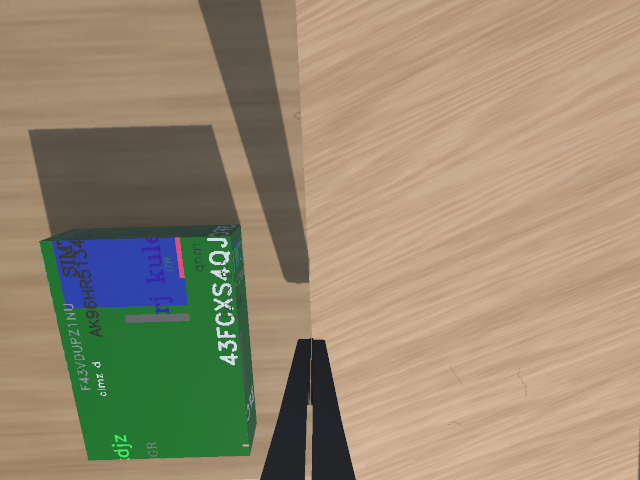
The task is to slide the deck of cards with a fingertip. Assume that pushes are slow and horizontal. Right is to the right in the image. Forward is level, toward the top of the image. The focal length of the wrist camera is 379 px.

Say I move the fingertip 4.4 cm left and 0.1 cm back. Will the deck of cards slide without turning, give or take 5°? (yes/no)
yes

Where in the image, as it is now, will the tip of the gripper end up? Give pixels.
[197, 347]

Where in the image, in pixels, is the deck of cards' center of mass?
[162, 344]
